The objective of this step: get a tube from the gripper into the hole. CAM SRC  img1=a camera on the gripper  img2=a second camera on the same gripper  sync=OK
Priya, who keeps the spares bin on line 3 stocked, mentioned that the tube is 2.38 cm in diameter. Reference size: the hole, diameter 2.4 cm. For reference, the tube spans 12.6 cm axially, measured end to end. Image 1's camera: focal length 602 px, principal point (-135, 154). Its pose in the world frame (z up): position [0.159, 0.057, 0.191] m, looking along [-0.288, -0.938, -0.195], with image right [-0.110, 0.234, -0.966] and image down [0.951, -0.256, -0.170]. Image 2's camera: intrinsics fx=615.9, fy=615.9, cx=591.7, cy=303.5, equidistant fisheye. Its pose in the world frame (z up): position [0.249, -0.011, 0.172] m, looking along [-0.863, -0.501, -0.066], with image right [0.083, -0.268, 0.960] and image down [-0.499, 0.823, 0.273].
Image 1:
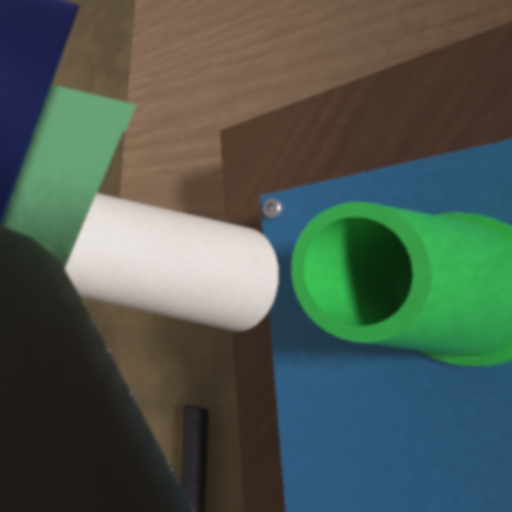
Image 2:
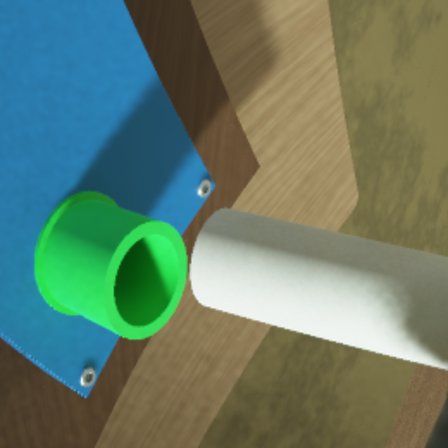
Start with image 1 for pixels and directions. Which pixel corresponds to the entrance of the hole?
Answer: (353, 270)
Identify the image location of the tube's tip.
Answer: (238, 278)
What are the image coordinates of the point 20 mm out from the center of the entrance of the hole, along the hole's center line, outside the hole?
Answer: (278, 258)
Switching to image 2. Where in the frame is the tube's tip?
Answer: (218, 257)
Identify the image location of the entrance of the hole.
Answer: (147, 281)
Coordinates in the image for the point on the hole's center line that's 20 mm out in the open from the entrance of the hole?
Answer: (201, 302)
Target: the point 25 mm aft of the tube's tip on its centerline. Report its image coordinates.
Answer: (307, 279)
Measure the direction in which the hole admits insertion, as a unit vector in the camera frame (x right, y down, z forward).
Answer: [-0.96, -0.27, 0.07]
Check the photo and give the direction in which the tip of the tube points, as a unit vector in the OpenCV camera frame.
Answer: [-0.97, -0.22, -0.06]
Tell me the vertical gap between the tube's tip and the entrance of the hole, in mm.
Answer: 20.1
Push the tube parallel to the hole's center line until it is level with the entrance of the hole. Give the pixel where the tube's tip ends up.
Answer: (163, 238)
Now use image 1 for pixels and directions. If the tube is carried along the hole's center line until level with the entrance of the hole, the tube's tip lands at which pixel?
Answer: (309, 289)
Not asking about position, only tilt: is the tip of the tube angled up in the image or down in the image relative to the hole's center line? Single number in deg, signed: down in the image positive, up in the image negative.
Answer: 3
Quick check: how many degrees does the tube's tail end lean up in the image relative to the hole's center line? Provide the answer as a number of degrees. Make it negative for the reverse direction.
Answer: 3
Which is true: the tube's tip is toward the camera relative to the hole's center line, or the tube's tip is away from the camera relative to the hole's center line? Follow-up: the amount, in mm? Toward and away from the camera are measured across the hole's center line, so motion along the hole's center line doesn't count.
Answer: 9.9 mm away
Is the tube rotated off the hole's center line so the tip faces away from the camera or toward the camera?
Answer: Toward
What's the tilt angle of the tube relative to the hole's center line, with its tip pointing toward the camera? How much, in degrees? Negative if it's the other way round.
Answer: 7
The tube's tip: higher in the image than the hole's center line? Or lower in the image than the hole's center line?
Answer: Lower
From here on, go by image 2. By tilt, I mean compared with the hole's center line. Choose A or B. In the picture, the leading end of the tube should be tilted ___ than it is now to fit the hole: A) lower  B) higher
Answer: B
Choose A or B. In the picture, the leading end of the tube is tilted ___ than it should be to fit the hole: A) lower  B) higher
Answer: A
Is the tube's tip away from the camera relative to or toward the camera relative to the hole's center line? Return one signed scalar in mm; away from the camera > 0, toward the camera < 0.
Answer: 0.5
